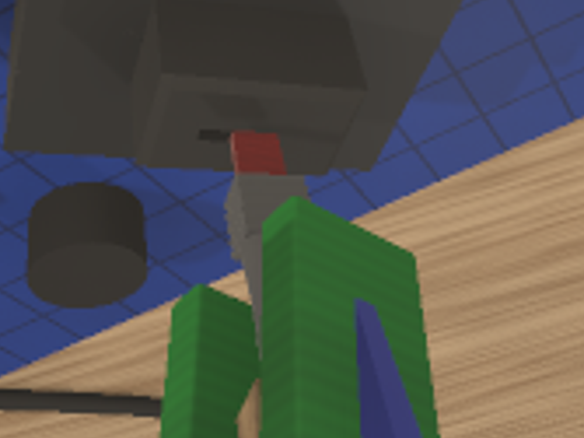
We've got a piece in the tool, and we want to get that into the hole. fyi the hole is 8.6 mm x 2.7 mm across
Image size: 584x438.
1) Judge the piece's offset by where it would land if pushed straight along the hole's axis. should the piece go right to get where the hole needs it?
no

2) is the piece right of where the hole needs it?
yes

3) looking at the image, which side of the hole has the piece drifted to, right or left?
right

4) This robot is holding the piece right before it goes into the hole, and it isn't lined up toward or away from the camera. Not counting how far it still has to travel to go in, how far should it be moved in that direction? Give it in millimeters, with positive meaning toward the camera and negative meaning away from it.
-2 mm

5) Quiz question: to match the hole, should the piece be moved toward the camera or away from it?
Away from it

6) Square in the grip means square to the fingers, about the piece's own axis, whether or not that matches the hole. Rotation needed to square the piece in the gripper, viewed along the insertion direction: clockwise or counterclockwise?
Clockwise
